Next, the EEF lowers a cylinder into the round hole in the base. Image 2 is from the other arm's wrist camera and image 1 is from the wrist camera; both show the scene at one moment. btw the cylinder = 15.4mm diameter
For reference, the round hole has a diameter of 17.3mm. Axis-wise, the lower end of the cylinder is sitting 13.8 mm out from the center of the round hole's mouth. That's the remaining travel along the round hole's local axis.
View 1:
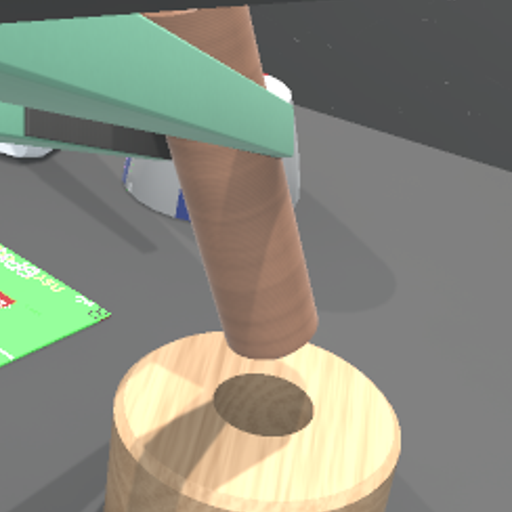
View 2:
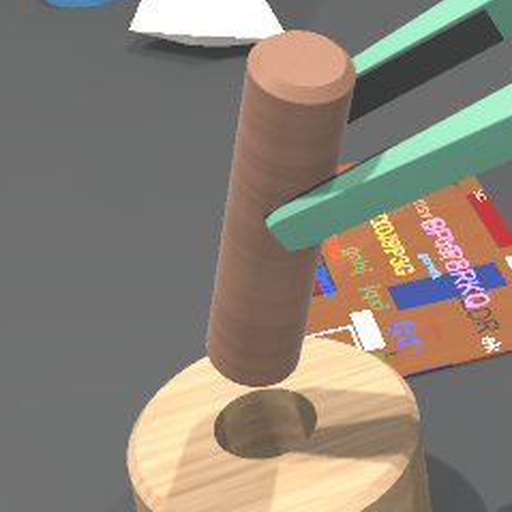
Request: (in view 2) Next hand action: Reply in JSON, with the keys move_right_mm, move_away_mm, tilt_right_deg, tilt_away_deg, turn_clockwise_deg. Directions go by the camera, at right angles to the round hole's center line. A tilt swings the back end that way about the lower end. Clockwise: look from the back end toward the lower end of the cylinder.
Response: {"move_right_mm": 0.2, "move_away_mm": 0.5, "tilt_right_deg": -13, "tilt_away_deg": 17, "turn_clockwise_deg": 0}
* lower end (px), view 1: (273, 334)
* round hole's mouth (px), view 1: (263, 403)
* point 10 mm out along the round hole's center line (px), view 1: (272, 355)
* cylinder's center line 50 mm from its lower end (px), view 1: (202, 61)
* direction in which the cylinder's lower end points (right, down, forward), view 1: [0.19, 0.80, 0.57]
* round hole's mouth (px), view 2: (265, 422)
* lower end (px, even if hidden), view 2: (252, 354)
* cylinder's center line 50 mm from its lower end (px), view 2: (292, 122)
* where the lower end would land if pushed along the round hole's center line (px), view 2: (264, 424)
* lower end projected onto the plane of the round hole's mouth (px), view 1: (261, 402)
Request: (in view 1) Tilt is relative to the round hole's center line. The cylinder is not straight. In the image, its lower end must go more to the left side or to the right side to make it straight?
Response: left
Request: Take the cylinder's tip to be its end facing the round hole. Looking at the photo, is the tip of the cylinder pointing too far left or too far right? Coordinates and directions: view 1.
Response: It's pointing too far right.
